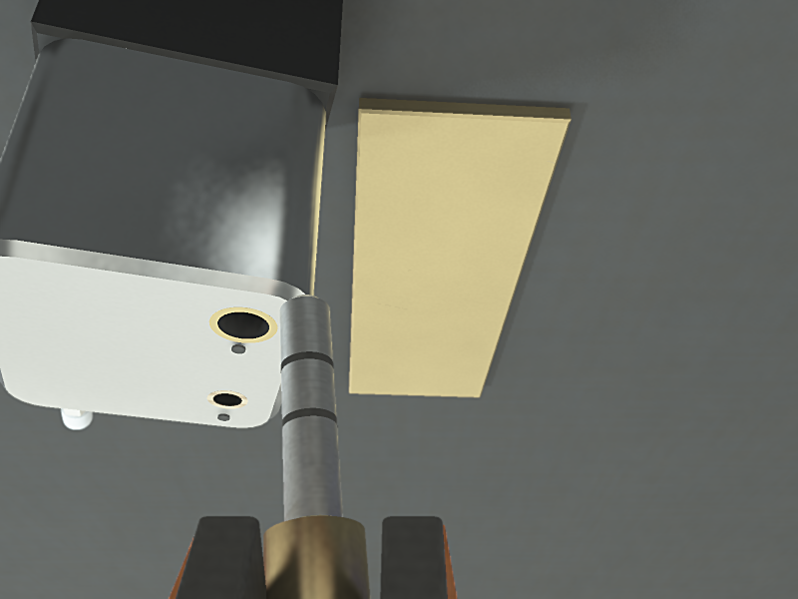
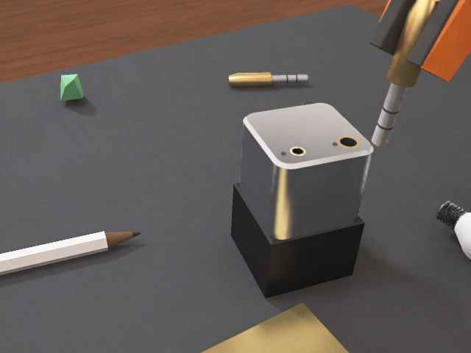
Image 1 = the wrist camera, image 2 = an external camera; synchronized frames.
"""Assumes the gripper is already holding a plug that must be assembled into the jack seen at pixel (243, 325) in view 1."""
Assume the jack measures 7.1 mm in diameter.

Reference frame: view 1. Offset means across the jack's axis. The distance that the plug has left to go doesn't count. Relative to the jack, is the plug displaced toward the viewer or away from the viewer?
Toward the viewer
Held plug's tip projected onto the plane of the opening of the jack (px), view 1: (305, 293)
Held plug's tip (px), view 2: (378, 143)

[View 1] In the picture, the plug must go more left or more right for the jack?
More left

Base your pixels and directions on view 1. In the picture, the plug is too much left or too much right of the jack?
Too much right
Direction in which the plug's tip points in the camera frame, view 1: [-0.10, -0.82, 0.57]
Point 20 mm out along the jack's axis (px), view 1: (226, 463)
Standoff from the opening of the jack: 1.6 mm
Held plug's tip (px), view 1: (304, 304)
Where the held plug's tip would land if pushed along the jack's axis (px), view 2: (377, 146)
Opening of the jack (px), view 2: (348, 142)

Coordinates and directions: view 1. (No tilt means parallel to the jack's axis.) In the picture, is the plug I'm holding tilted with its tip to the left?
Yes

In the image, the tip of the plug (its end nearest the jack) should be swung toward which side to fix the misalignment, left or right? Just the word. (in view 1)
right
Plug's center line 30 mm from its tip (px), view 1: (314, 534)
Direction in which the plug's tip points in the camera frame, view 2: [-0.12, 0.76, 0.64]

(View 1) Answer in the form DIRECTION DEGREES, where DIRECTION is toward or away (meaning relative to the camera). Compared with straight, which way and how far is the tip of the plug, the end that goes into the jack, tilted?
away 2

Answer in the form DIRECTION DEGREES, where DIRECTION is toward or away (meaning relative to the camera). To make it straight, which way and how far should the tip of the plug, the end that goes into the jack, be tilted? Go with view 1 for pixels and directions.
toward 2
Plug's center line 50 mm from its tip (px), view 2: (419, 29)
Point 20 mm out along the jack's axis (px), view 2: (356, 99)

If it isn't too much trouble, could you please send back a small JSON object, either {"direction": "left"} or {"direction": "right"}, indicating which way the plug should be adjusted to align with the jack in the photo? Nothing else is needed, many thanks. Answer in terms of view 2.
{"direction": "left"}

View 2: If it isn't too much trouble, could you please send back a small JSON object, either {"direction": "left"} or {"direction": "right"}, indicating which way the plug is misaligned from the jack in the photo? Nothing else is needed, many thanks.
{"direction": "right"}

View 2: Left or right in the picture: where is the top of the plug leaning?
Right

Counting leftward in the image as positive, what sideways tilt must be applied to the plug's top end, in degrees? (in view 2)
5°
